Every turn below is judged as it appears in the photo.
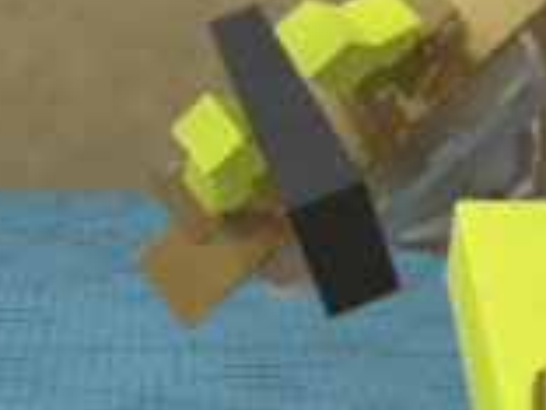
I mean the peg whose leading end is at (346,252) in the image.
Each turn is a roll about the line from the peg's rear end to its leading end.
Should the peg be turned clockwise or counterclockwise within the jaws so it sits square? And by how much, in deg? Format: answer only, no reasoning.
24 degrees counterclockwise
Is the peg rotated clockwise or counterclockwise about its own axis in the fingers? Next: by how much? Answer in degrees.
24 degrees clockwise
